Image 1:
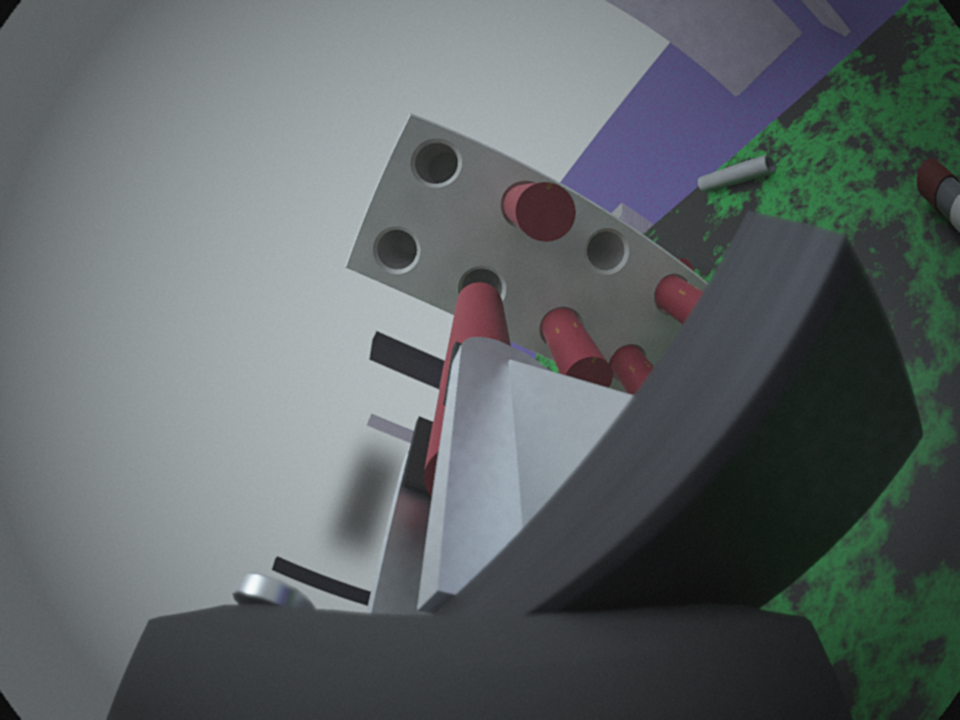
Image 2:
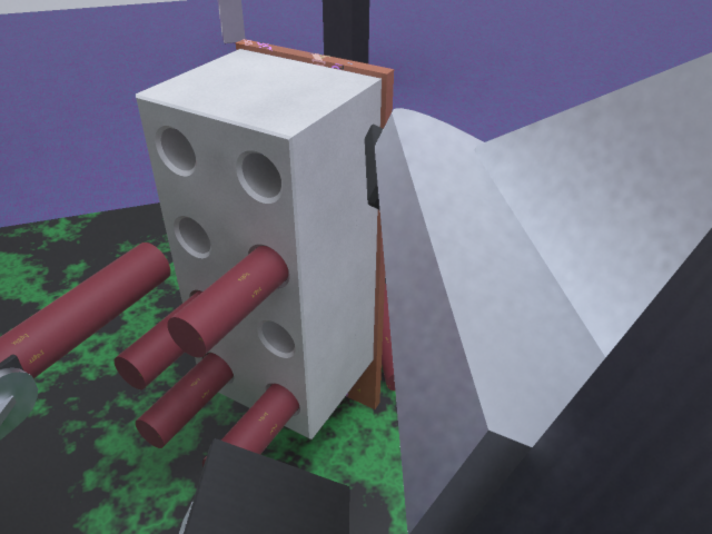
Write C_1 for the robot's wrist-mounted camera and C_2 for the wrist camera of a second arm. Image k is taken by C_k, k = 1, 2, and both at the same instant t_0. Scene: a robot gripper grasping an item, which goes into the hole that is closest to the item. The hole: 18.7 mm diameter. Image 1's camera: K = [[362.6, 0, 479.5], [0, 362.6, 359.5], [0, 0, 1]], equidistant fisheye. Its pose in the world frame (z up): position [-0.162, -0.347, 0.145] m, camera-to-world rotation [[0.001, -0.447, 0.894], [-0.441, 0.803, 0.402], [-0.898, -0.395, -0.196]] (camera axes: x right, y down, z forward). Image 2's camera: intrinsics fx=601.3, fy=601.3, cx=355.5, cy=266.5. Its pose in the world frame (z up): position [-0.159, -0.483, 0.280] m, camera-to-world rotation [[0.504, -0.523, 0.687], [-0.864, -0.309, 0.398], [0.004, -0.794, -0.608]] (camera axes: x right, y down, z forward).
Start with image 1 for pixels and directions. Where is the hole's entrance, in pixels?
(482,289)
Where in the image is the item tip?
(479,305)
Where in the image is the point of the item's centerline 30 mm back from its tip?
(479,333)
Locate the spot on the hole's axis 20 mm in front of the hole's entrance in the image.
(482,302)
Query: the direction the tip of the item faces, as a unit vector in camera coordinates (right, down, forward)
[0.00, -0.45, 0.90]
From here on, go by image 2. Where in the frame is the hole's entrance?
(192,237)
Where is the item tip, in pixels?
(154,261)
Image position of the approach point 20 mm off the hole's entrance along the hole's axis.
(159,260)
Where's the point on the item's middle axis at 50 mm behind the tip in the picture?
(54,331)
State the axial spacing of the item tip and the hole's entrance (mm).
22.3 mm
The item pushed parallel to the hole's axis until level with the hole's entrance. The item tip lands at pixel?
(190,235)
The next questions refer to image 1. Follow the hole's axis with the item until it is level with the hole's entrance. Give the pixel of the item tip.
(479,290)
